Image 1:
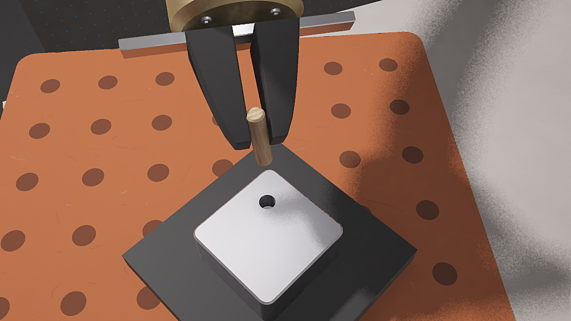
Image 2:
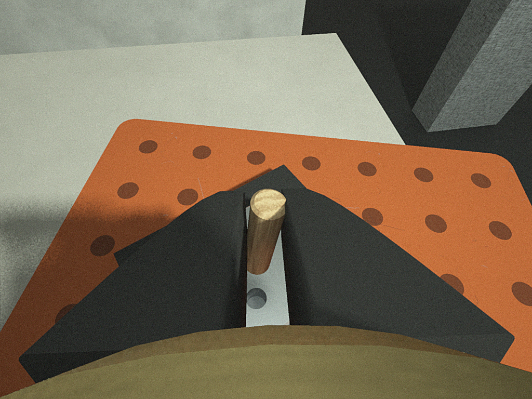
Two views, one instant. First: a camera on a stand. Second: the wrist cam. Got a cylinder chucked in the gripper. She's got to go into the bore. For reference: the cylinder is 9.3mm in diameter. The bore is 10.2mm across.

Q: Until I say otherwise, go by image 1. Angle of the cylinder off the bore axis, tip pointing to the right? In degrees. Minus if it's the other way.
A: 4.3

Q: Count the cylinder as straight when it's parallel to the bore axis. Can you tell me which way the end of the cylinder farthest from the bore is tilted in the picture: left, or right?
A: Left

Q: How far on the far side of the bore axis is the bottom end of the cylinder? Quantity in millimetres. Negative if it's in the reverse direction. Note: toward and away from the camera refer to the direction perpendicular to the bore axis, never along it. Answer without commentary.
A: 0
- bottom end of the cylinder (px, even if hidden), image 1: [264, 159]
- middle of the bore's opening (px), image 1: [267, 201]
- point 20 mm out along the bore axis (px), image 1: [266, 184]
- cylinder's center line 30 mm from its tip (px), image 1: [257, 125]
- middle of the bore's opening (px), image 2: [256, 298]
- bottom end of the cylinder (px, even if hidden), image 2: [256, 263]
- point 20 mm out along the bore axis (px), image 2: [256, 284]
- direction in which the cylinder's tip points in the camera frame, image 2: [-0.11, 0.56, 0.82]
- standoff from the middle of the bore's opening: 45 mm
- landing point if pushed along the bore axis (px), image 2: [256, 298]
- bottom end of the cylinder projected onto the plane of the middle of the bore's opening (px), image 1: [267, 201]
